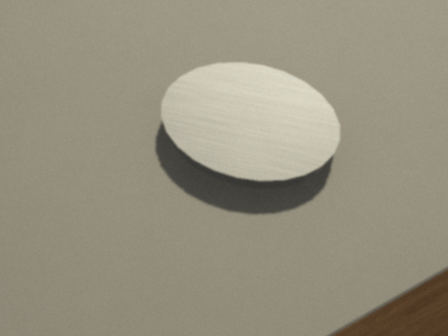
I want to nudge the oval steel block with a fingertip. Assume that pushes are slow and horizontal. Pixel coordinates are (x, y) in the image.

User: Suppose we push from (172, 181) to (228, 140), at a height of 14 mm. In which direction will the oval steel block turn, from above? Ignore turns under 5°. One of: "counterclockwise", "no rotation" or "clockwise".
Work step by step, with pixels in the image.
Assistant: In the image, it goes mostly right.
The center of mass is at (249, 125).
The push's line passes through the center of mass.
Pushing right, through the center of mass, slides it with almost no turn.
Answer: no rotation
